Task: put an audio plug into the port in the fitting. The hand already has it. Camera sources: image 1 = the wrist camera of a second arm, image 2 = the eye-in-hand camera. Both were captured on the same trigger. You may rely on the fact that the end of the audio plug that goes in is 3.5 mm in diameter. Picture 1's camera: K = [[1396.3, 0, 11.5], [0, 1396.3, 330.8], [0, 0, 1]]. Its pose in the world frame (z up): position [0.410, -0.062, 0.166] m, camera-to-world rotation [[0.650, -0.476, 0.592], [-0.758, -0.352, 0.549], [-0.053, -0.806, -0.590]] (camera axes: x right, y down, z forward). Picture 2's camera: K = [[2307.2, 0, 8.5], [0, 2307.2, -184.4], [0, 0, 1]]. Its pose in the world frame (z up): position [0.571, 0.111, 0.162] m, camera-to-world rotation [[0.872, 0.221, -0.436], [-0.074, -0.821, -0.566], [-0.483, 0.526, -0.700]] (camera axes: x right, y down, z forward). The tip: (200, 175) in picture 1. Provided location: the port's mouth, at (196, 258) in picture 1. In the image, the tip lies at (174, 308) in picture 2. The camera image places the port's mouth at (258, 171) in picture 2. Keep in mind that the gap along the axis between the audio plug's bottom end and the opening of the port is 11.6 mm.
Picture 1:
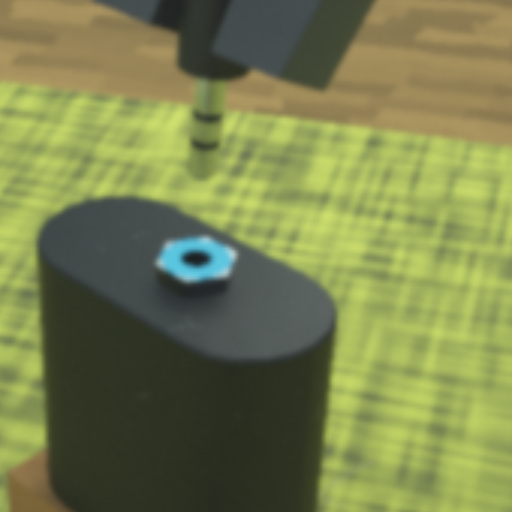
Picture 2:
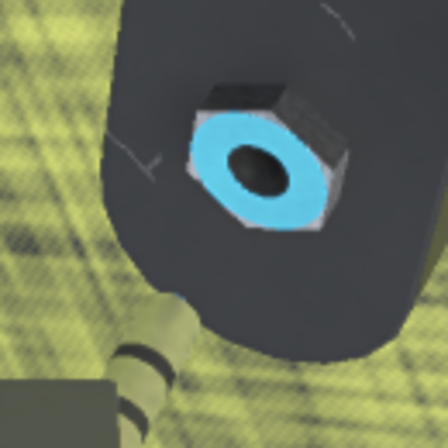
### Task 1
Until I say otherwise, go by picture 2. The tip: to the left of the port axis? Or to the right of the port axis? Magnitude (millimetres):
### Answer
Right, 0.2 mm

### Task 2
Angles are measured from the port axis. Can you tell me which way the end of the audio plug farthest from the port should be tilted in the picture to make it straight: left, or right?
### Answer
Left

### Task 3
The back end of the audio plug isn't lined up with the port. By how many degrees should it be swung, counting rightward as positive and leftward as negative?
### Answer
-4°

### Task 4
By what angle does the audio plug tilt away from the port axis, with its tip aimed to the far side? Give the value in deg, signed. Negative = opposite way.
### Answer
-2

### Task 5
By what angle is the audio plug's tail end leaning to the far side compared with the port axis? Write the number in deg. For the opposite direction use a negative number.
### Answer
2

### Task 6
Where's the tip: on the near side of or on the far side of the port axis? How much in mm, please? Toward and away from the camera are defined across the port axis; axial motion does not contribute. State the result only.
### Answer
Far side, 0.1 mm
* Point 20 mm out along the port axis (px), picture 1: (201, 110)
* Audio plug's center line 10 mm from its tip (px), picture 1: (210, 97)
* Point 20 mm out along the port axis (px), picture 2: (102, 414)
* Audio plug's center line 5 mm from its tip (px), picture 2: (138, 376)
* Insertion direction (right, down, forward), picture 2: [0.48, -0.53, 0.70]
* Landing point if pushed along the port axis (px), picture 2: (260, 173)
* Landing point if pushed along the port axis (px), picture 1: (198, 258)
